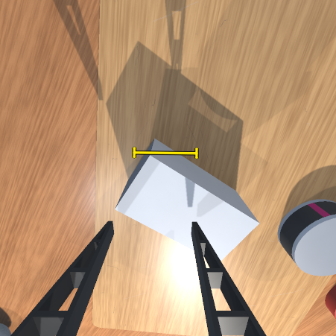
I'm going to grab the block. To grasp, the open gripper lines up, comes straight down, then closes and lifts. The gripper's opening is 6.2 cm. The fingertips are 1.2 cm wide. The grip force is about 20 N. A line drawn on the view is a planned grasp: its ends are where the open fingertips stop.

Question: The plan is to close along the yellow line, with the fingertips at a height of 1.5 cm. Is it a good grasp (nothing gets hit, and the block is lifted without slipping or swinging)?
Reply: No.
